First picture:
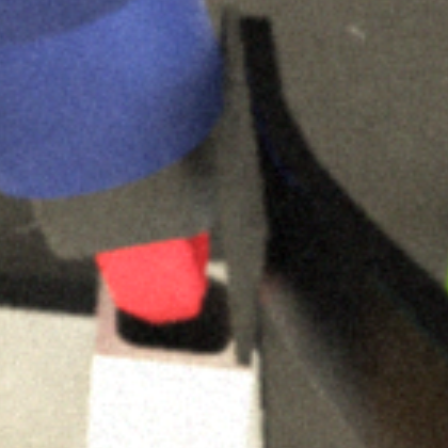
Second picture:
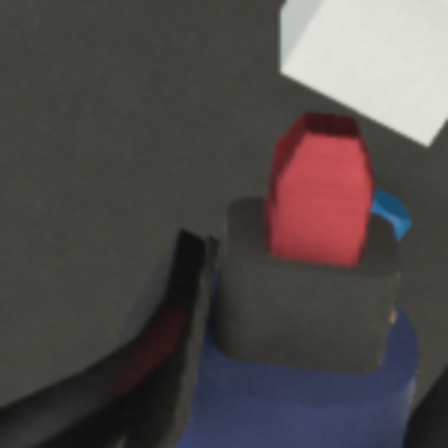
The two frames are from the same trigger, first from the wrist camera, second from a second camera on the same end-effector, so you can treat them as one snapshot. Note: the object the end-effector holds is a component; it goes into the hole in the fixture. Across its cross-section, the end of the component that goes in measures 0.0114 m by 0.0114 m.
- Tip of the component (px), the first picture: (174, 301)
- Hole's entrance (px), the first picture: (173, 310)
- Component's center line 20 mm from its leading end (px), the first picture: (123, 168)
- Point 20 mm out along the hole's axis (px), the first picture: (184, 179)
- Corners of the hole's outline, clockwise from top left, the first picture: (123, 268), (224, 279), (226, 354), (118, 342)
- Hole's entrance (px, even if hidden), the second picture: (351, 75)
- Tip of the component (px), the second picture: (331, 125)
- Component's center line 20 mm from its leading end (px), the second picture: (306, 272)
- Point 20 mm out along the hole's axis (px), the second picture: (268, 207)
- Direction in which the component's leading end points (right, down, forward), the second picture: [0.11, -0.90, -0.42]
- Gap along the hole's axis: 5 mm
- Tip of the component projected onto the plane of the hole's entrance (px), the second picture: (353, 90)
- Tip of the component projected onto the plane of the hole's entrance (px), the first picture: (171, 333)

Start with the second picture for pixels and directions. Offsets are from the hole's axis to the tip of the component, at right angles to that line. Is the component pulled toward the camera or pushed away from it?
pulled

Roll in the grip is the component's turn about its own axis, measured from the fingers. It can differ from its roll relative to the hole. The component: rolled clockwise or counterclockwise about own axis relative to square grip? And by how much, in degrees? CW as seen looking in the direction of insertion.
4.7° clockwise

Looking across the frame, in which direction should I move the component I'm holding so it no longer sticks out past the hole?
To the left.

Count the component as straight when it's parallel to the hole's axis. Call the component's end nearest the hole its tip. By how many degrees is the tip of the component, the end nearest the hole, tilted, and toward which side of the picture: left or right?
20.3° to the left

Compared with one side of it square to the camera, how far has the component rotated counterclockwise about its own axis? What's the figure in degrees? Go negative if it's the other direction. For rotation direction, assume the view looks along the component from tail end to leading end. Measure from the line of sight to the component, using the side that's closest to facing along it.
-7.5
